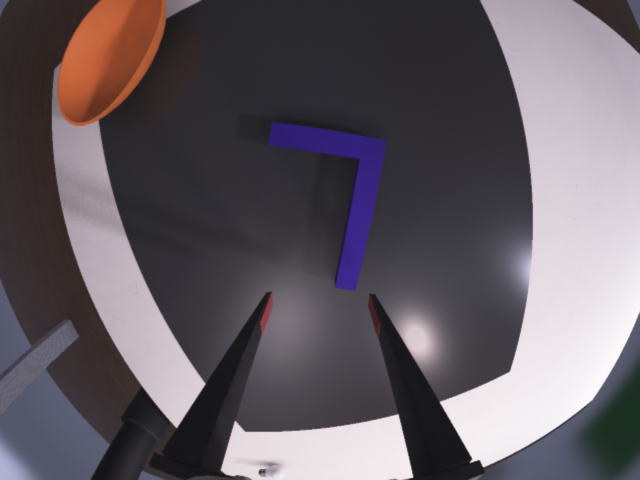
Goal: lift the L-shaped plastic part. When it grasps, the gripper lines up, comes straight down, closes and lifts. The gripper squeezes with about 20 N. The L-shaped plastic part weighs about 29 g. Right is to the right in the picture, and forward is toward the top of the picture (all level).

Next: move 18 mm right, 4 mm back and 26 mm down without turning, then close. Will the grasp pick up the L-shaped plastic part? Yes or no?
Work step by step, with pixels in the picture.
Open fingertips: (302, 285) and (385, 286)
Their height above the table: 5 mm
Way in: clear.
The fingers overlap it by 8 mm from their tips.
Width at the pads: 15 mm
Once gripped, the pads press on it about 5° from head-on.
Weight: about 29 g
Center of mass: (344, 189), 72 mm horizontally from the middle of where it's gripped
The pads can hold that.
Answer: Yes
